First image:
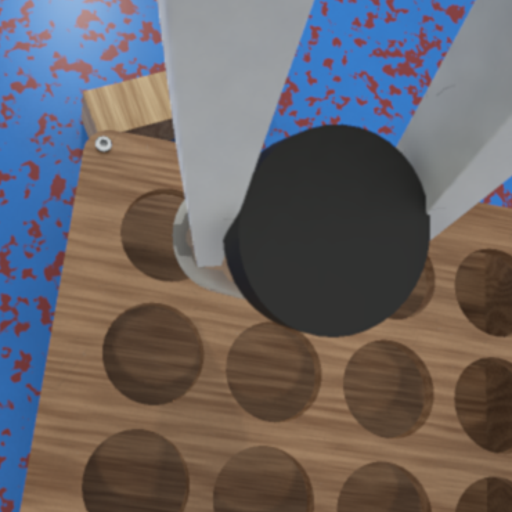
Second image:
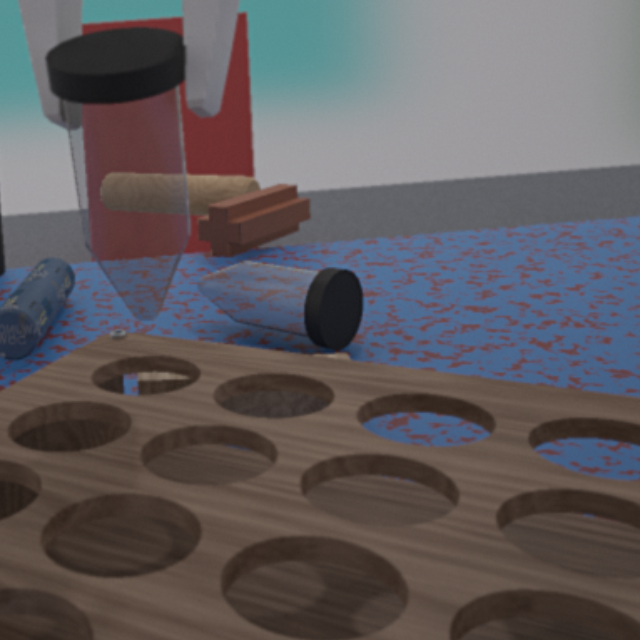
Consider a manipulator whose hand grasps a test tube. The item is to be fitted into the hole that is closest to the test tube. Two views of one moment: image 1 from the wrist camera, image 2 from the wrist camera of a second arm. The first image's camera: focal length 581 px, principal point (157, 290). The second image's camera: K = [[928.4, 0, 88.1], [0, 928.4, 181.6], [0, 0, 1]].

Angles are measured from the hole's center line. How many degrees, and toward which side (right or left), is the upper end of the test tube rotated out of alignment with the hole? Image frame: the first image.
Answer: 4.6° to the right
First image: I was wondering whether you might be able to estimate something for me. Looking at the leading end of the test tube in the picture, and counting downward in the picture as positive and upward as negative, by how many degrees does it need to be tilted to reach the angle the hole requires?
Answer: +17.2°
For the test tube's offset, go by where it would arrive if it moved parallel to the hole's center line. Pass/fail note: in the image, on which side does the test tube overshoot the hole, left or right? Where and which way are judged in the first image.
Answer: Right
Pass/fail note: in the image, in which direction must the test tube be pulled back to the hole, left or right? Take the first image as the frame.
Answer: Left
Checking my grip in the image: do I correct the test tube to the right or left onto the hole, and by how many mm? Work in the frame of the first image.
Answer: Left, 4.1 mm
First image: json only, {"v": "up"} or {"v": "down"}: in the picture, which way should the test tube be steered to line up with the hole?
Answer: {"v": "up"}
